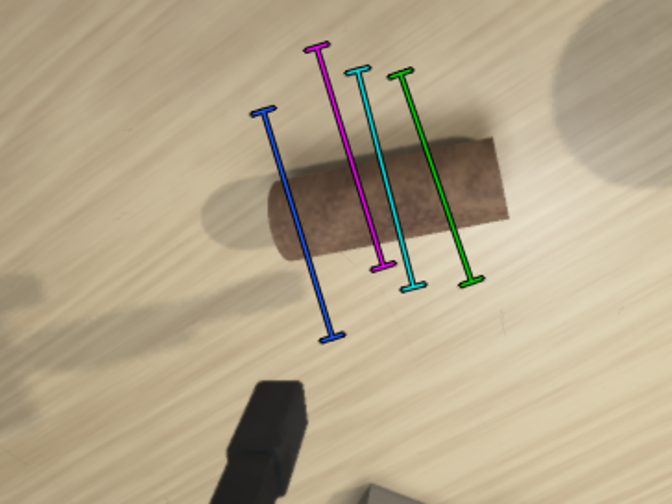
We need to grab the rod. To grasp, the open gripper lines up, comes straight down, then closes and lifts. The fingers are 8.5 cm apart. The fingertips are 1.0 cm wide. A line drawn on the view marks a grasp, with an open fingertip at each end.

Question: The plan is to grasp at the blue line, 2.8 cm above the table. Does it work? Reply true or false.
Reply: false
